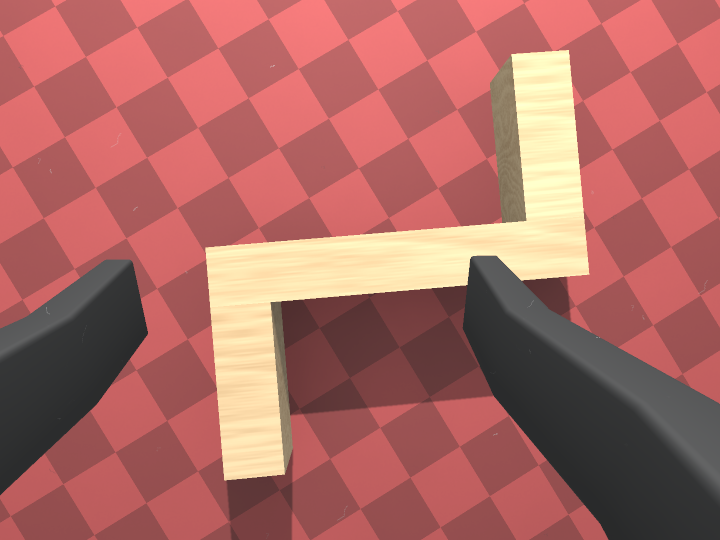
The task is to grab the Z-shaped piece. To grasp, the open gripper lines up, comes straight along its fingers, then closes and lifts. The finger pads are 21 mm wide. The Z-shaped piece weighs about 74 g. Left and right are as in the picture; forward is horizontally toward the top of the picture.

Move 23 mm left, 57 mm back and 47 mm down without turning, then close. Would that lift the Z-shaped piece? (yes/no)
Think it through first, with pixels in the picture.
Open fingertips: (133, 458) and (368, 453)
Their height above the table: 21 mm
Way in: clear.
The fingers overlap it by 6 mm from their tips.
Width at the pads: 20 mm
Once gripped, the pads press on it head-on.
Weight: about 74 g
Center of mass: (395, 262)
The pads can hold that.
Answer: yes

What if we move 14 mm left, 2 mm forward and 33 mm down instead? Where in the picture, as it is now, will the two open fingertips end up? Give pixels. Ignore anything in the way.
(140, 286) and (395, 283)
